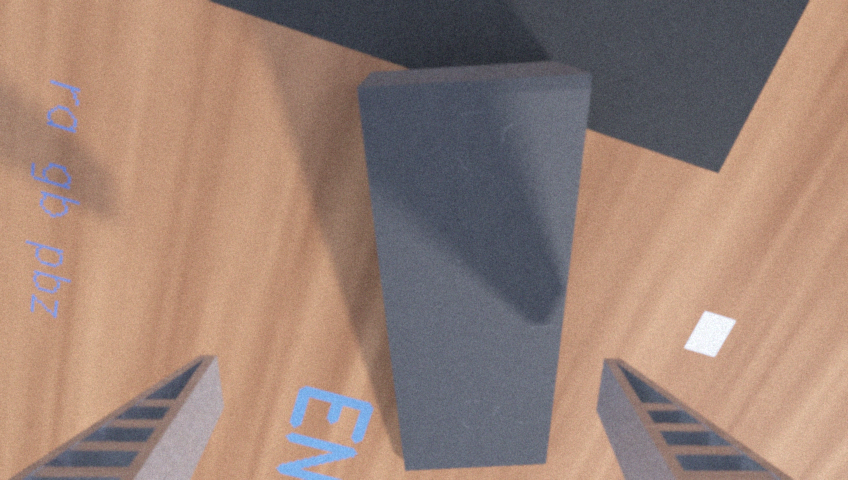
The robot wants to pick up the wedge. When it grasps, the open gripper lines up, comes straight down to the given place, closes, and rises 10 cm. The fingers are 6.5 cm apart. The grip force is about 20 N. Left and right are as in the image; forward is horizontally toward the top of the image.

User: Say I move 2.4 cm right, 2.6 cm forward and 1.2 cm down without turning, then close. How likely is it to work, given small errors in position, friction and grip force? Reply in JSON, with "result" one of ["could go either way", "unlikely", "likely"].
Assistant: {"result": "likely"}

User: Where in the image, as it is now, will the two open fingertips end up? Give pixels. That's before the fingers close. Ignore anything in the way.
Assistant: (360, 213) and (730, 217)

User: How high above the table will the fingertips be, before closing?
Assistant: 1.2 cm
